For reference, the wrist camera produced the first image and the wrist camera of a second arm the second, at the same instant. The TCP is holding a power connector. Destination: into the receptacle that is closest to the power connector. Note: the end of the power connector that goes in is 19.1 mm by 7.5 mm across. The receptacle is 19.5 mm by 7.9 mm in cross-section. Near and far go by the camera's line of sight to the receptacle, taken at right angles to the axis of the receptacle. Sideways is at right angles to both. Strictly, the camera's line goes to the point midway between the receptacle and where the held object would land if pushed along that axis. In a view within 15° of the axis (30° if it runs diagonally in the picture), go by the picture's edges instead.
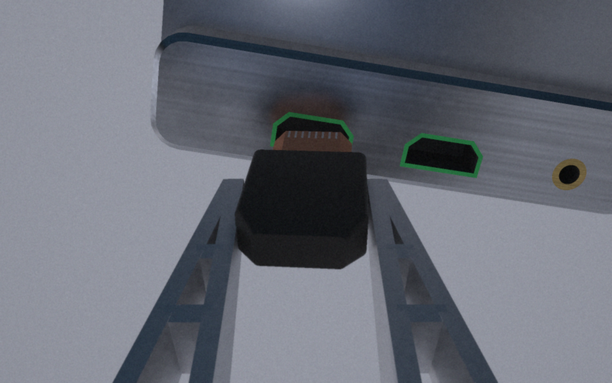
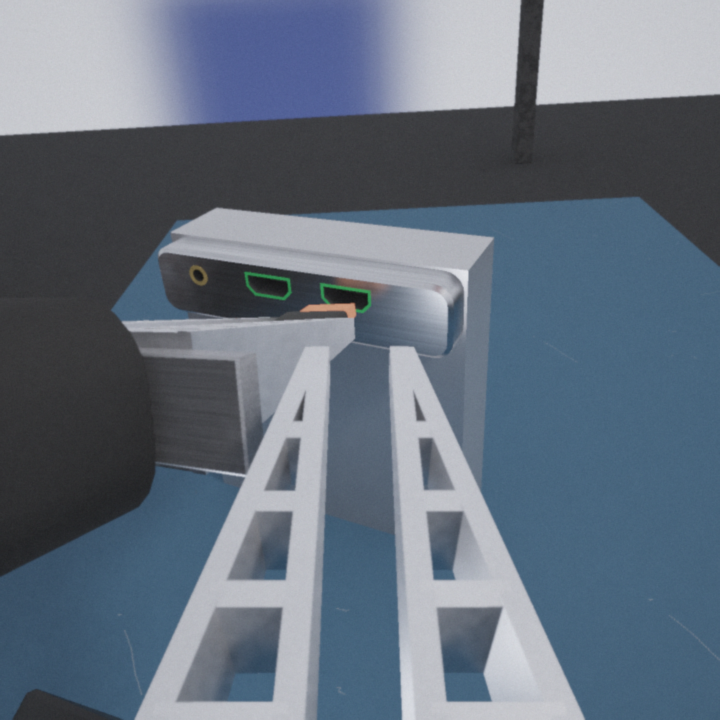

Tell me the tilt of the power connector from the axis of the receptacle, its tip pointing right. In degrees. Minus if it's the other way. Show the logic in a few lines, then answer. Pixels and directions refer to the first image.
Tip at (313, 144)
30 mm back along its center line: (304, 210)
If it were straight, that would be at (315, 193)
The difference has a component of 11.8 px left
At about 4.93 px/mm, that's 11.8 / 4.93 = 2.4 mm
Its rear end leans asin(2.4 / 30) = 5° that way, so its tip points right
Final answer: 5

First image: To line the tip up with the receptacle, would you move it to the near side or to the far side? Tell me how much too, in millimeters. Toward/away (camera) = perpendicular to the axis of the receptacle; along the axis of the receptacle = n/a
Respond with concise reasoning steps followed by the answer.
The first image: tip at (313, 144), receptacle at (312, 134)
The second image: tip at (333, 313), receptacle at (345, 298)
Let g be the gap along the axis, d the offset away from the first image's camera, and s the offset to the right in the first image
s ≈ 0.0 mm
In the first image it looks 2.5 mm out along the axis: 0.31 g + 0.95 d = 2.5
In the second image it looks 7.3 mm out along the axis: 0.61 g - 0.44 d + 0.66 s = 7.3
Solving: g = 11.2 mm, d = -1.0 mm
Final answer: Far side, 1.0 mm

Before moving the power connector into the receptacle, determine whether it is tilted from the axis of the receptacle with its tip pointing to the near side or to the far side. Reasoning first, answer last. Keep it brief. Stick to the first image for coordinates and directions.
If it were straight, the power connector would be seen about 19° from end-on
It's seen about 27° from end-on
Its rear end leans 27 - 19 = 8° to the far side, so its tip points to the near side
Final answer: Near side

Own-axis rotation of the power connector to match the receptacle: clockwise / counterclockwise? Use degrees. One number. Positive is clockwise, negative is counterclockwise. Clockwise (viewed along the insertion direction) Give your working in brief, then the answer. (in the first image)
Across its tip, its midline runs from (275, 143) to (351, 145)
Matched to the receptacle, that would run from (275, 138) to (350, 151)
So it's rolled about 9° counterclockwise
Final answer: 9
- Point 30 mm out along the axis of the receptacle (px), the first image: (314, 176)
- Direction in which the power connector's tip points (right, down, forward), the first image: [0.07, -0.52, 0.85]
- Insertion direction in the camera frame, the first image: [0.00, -0.40, 0.92]
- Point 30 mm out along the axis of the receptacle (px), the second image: (308, 333)
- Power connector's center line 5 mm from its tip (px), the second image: (327, 317)
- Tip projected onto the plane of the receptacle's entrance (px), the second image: (346, 301)
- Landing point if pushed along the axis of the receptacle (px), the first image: (312, 130)

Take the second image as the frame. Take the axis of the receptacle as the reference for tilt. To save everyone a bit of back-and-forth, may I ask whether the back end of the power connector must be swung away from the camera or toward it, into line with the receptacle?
Away
